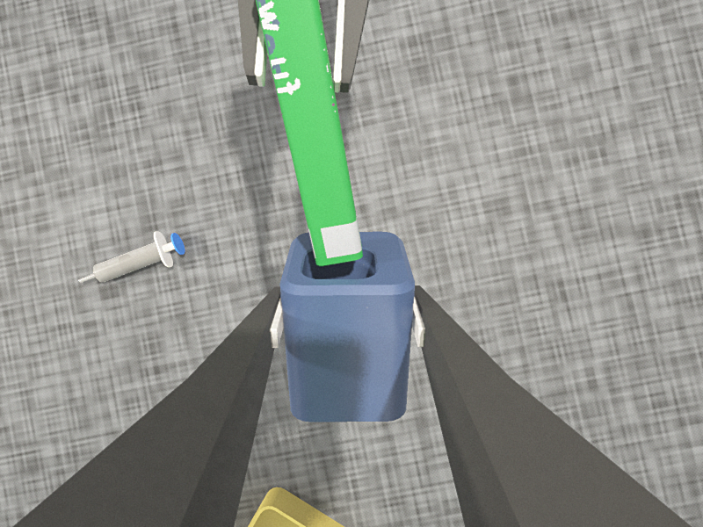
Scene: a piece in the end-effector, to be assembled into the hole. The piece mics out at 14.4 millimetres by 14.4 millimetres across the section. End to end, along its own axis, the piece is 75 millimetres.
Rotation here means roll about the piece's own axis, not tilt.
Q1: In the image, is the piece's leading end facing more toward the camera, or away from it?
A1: Away
